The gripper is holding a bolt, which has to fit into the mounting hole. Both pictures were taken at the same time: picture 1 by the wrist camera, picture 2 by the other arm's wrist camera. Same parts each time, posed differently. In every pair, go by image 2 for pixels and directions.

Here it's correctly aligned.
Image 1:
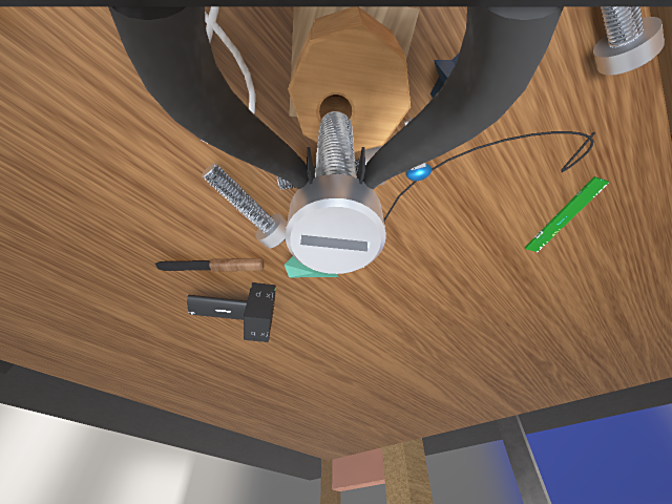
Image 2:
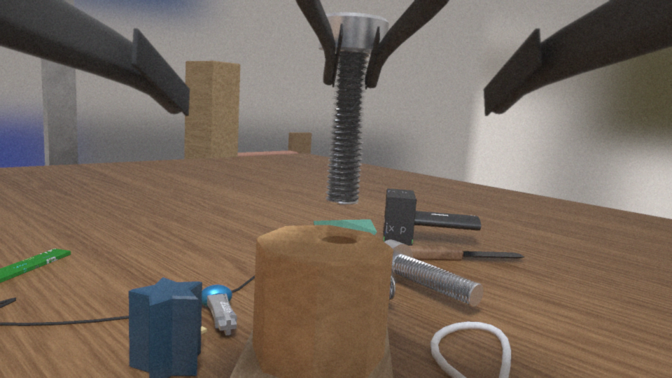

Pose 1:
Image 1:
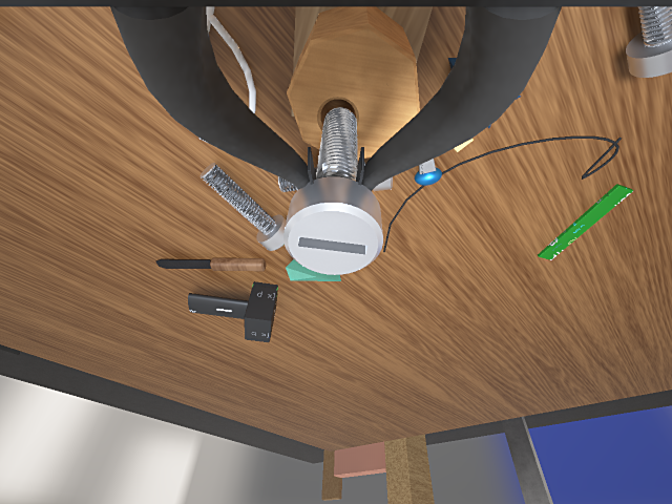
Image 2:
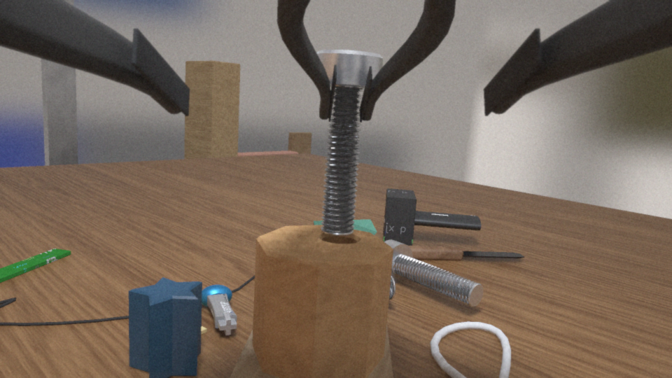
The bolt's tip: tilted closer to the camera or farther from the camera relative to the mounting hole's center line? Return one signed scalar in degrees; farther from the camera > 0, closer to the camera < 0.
0
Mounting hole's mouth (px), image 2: (339, 237)
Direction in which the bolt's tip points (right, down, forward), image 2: [-0.07, 0.98, 0.18]

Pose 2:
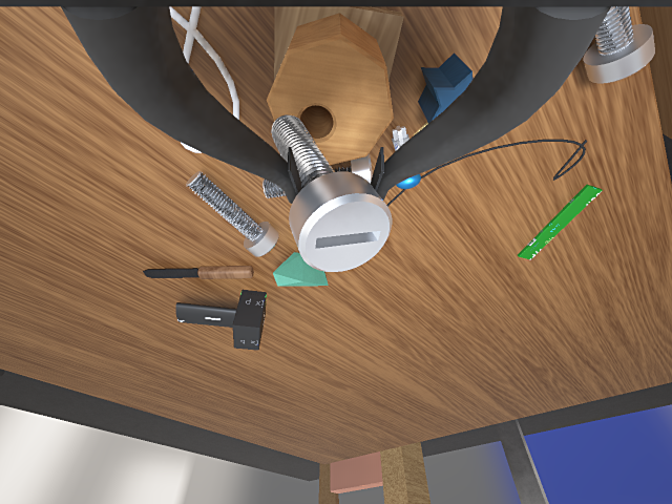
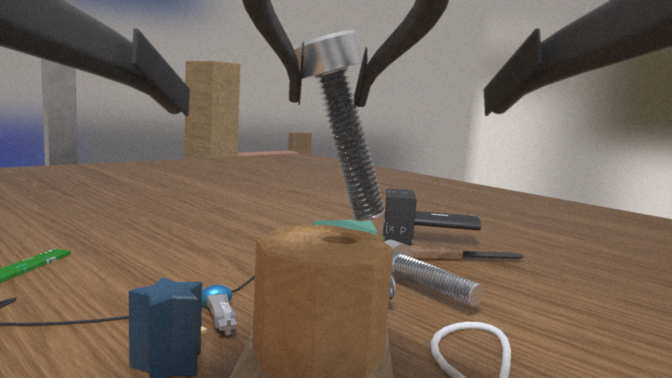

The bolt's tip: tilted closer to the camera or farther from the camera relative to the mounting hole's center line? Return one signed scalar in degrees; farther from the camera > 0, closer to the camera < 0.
+3
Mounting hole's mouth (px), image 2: (339, 237)
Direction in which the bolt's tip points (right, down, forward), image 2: [0.26, 0.94, 0.21]

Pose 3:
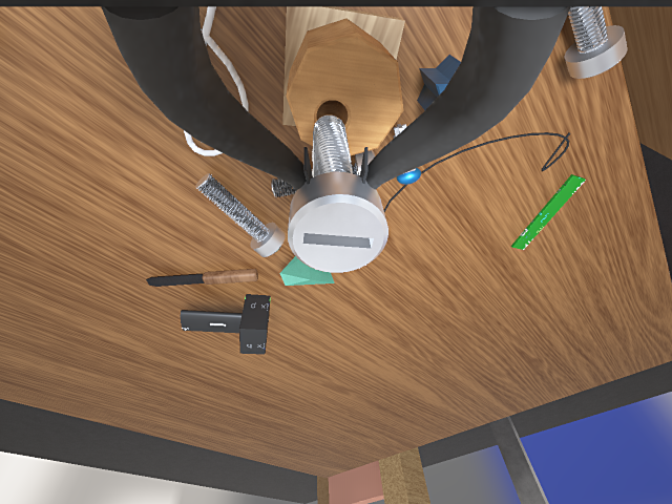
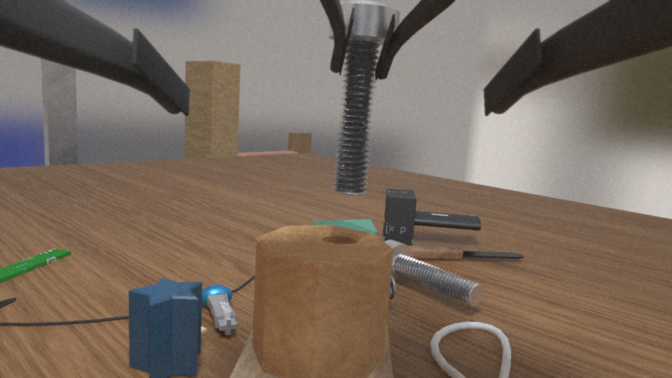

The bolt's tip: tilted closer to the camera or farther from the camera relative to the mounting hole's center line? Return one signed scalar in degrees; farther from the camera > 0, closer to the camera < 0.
-1
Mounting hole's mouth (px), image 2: (339, 237)
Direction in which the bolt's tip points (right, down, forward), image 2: [-0.08, 0.98, 0.16]

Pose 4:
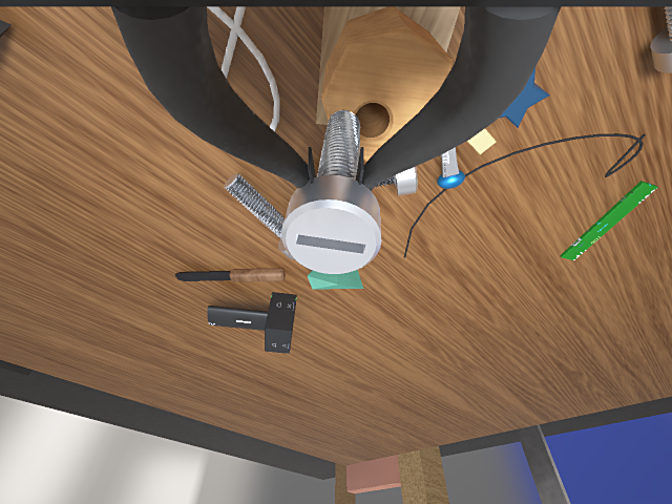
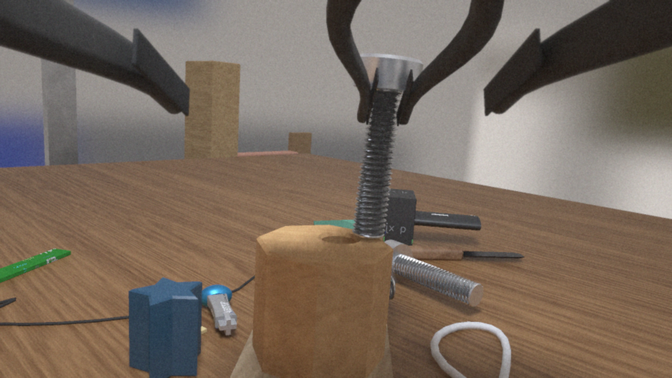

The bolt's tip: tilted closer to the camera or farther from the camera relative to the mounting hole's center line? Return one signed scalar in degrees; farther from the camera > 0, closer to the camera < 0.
-1
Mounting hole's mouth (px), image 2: (339, 237)
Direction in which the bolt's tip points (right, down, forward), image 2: [-0.11, 0.98, 0.16]

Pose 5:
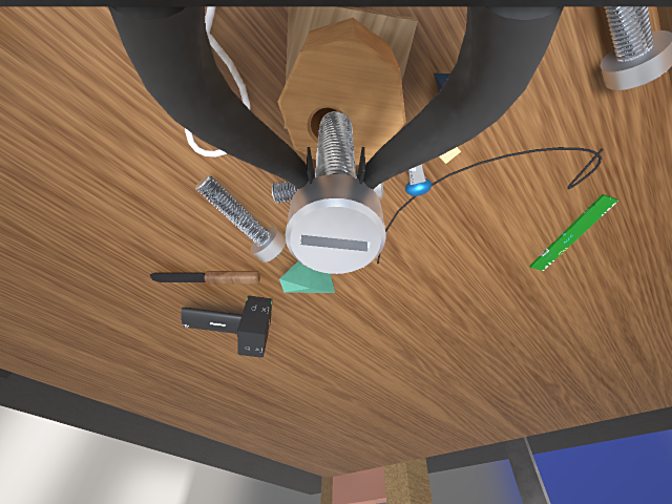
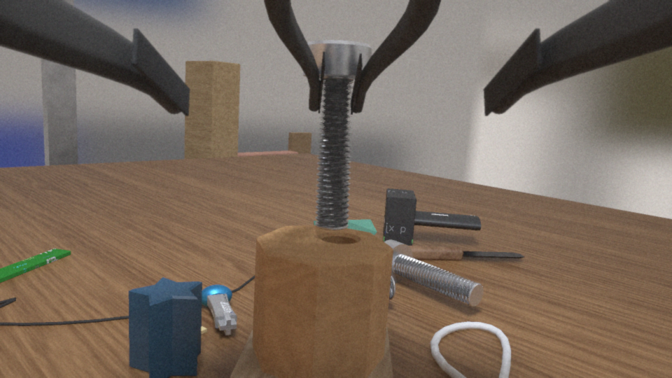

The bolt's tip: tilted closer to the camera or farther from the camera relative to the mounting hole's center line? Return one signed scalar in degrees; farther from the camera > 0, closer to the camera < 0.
-1
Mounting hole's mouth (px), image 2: (339, 237)
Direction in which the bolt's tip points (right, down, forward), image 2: [-0.04, 0.99, 0.15]
